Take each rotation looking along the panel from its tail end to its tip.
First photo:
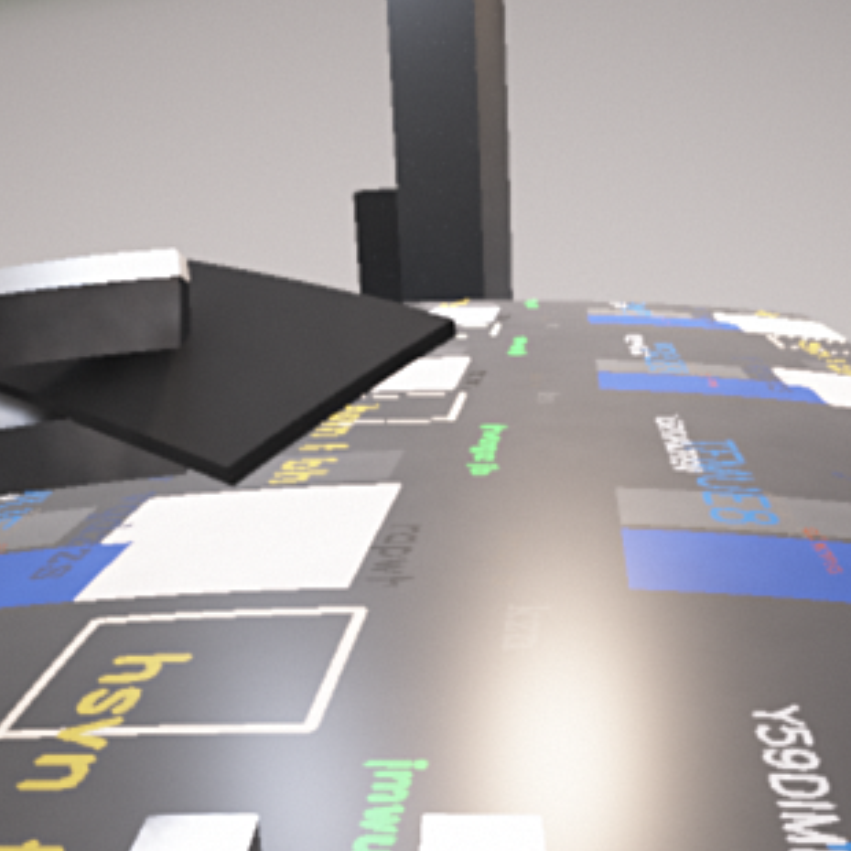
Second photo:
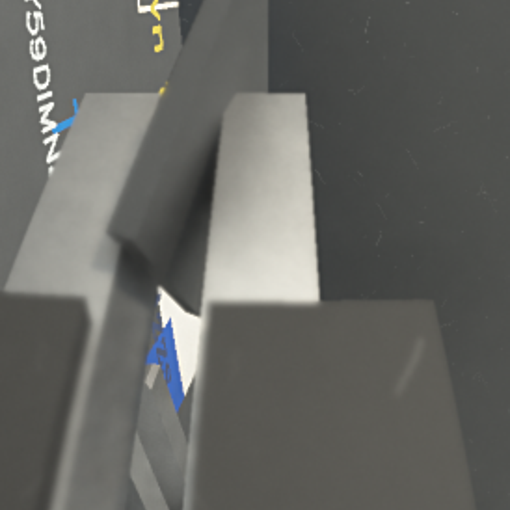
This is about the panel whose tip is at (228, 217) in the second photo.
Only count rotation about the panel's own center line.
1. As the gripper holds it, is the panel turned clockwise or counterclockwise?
clockwise
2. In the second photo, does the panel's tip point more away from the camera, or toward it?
away
